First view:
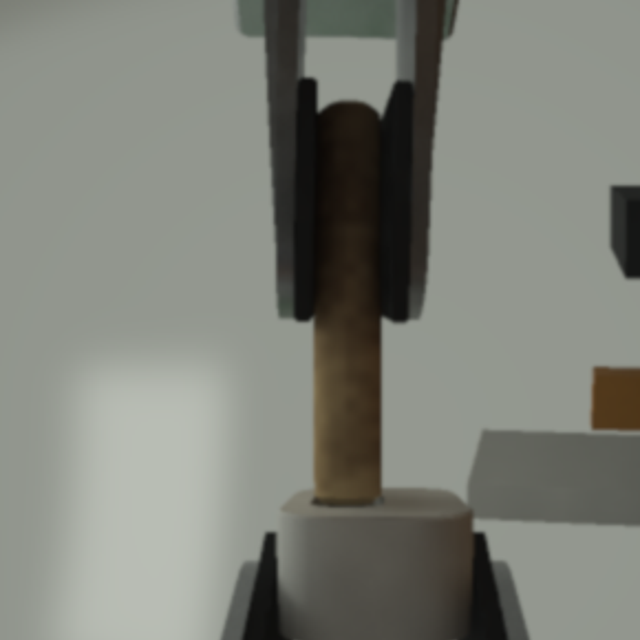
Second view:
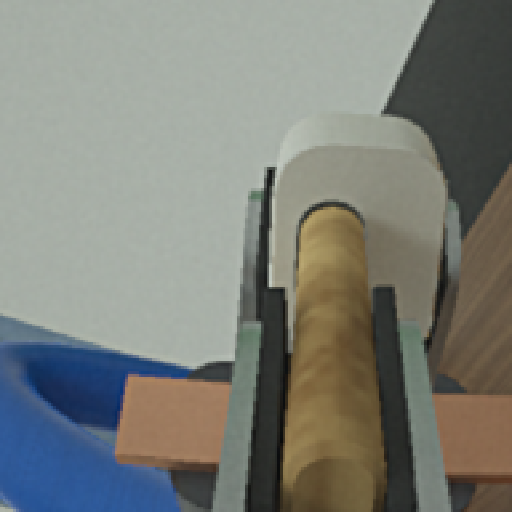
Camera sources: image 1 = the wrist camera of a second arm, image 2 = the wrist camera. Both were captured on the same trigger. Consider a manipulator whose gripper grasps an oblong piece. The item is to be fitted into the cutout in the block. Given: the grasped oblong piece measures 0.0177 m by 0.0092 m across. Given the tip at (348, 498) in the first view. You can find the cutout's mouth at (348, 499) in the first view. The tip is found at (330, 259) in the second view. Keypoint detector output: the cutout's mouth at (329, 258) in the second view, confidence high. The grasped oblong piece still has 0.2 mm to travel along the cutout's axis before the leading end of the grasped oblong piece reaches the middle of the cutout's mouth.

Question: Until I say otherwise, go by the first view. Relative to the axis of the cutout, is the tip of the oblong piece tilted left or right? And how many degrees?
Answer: 0.0°

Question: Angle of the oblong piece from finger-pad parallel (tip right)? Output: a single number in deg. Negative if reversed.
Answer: 0.2

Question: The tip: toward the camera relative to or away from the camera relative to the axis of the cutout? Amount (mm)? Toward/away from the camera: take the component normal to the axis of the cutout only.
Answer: toward, 0.1 mm

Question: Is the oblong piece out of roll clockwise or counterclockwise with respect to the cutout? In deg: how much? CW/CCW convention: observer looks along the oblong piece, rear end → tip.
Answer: 0.0°

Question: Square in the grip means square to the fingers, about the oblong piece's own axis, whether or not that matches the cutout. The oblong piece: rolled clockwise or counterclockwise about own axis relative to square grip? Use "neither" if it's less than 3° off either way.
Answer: clockwise
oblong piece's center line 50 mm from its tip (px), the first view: (349, 158)
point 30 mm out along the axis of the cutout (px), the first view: (348, 289)
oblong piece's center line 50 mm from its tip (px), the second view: (331, 479)
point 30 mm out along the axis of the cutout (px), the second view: (330, 367)
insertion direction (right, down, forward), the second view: [0.02, -0.35, 0.94]
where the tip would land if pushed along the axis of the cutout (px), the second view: (330, 259)
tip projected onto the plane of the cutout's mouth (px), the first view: (348, 499)
